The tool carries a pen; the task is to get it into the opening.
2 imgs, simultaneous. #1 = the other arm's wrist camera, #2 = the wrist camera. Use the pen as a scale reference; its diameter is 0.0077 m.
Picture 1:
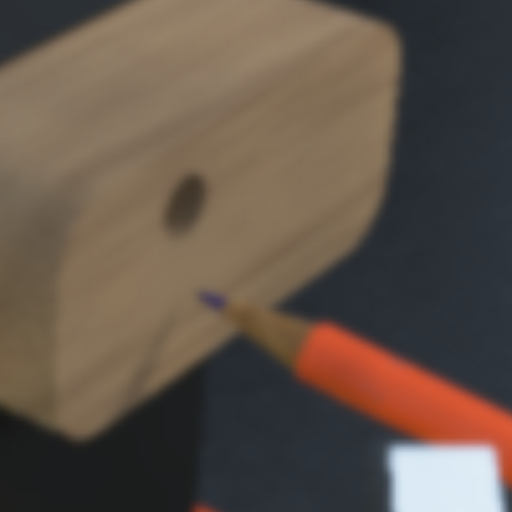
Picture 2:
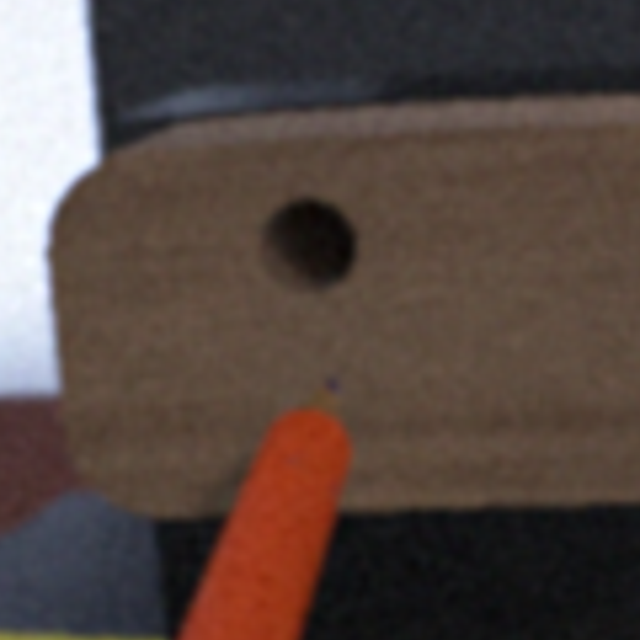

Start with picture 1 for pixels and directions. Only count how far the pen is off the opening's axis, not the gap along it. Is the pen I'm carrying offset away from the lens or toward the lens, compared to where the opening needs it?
It's offset away from the lens.

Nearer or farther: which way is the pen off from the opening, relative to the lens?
Farther

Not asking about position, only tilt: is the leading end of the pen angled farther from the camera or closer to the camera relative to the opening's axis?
Closer

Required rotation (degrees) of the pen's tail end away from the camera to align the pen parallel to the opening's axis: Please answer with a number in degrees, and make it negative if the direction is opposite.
-5
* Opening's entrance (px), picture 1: [185, 207]
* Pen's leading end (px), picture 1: [198, 293]
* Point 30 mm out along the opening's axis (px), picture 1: [383, 287]
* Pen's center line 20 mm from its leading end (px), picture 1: [326, 358]
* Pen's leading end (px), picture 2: [332, 383]
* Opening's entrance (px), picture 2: [309, 246]
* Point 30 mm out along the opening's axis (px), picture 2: [241, 308]
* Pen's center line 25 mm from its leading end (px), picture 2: [295, 482]
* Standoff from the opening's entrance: 2 mm
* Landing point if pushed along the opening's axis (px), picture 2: [335, 379]
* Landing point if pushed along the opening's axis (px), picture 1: [186, 288]
